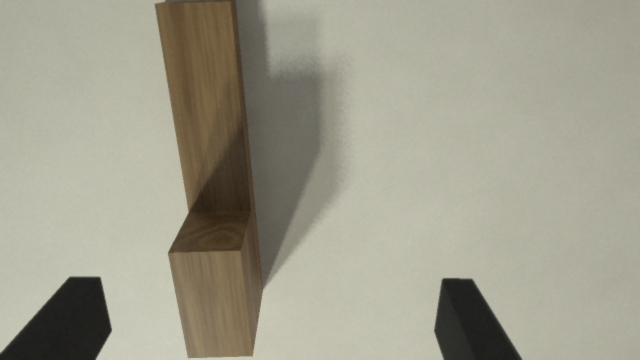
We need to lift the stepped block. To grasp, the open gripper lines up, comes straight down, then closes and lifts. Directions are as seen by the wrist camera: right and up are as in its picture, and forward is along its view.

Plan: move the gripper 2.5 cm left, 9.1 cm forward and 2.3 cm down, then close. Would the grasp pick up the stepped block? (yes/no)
yes

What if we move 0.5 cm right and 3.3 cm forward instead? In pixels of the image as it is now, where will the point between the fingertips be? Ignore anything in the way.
(296, 279)

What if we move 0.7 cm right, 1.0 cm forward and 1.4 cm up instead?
(299, 248)

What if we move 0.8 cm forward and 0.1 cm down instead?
(276, 302)

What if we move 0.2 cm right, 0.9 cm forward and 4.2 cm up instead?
(281, 155)
